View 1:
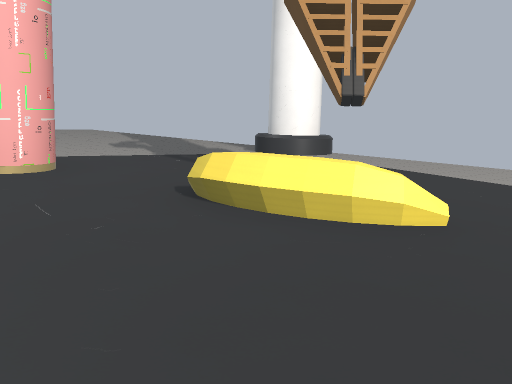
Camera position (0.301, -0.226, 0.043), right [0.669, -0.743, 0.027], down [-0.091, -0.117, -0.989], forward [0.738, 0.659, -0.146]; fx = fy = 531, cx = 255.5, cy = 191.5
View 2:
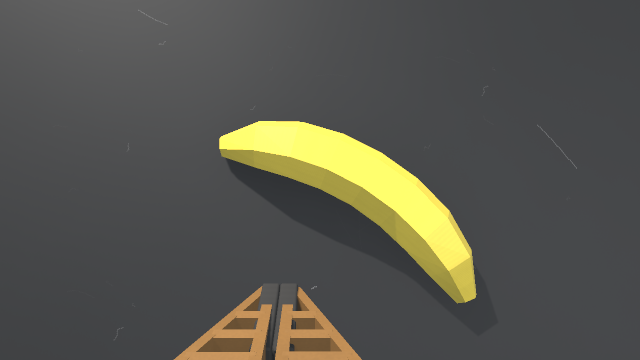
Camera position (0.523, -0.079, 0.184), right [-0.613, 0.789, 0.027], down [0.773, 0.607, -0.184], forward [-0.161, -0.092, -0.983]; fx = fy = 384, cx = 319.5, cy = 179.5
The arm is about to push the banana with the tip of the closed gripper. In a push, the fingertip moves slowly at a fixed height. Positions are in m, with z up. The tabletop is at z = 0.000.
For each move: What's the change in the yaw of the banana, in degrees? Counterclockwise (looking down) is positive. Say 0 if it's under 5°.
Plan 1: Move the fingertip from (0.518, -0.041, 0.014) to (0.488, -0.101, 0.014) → -10
